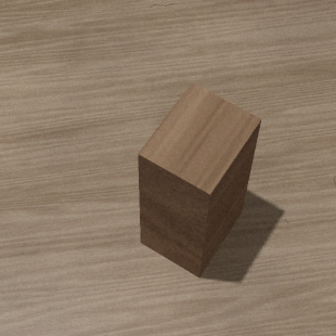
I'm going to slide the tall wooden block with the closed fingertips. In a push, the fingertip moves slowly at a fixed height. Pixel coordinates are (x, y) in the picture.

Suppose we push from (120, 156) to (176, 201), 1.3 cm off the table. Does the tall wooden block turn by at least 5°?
No
